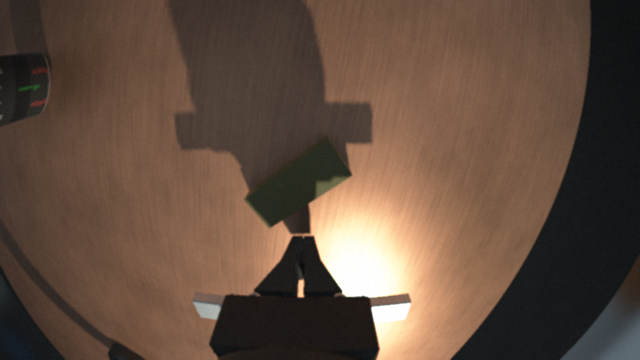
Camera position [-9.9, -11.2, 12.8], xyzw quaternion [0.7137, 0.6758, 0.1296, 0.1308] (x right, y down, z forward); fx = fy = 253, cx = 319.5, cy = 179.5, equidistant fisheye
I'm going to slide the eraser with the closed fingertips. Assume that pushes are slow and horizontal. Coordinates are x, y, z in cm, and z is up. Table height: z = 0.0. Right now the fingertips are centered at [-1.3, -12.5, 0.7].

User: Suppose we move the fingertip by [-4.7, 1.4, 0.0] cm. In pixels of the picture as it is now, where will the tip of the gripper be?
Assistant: [324, 166]

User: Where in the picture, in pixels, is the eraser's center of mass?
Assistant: [296, 183]

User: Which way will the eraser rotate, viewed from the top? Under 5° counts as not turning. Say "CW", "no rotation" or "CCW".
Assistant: CCW
